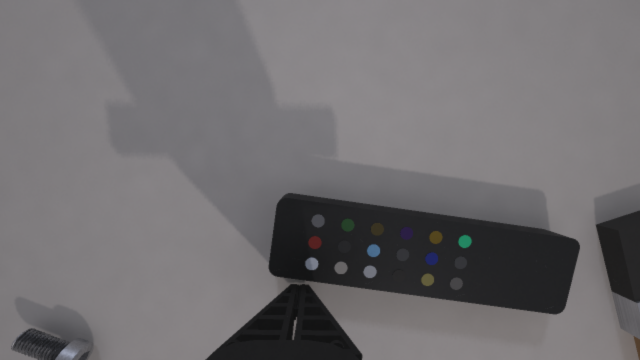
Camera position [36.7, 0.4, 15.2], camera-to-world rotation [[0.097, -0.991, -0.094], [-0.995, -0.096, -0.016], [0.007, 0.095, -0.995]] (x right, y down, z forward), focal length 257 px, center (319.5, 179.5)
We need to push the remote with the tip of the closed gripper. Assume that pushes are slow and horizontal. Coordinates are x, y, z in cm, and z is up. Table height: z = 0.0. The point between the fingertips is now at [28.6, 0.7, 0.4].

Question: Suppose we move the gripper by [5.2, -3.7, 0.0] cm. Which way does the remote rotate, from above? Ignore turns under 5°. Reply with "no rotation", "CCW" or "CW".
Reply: CW
